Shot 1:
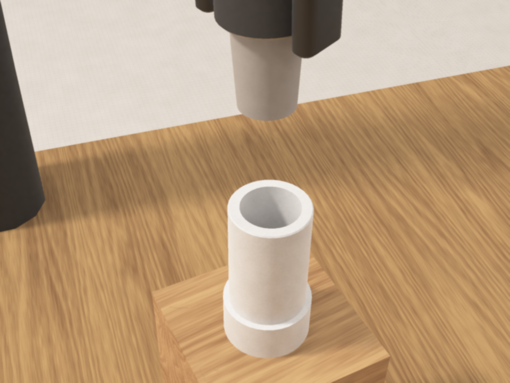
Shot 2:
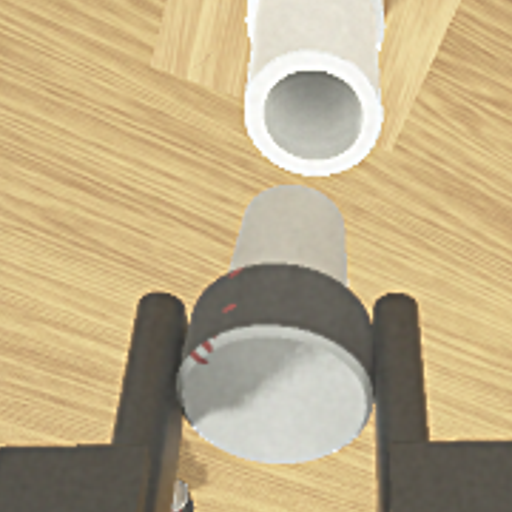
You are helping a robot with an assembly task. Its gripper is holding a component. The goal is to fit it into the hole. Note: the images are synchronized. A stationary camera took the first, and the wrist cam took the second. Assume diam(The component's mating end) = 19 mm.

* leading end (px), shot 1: (267, 103)
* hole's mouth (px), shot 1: (270, 206)
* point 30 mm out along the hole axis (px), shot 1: (273, 127)
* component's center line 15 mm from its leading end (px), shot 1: (266, 55)
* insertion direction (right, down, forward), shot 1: [-0.01, 0.75, 0.66]
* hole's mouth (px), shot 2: (313, 116)
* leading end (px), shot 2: (294, 228)
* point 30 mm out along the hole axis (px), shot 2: (311, 205)
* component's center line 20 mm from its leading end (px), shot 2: (285, 305)
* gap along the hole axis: 36.6 mm
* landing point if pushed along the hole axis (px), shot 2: (299, 116)
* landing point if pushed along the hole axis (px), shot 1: (264, 202)

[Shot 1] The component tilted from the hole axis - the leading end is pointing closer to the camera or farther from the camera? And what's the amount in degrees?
1.2° closer

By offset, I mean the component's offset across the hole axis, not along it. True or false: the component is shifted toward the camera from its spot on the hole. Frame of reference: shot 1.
False
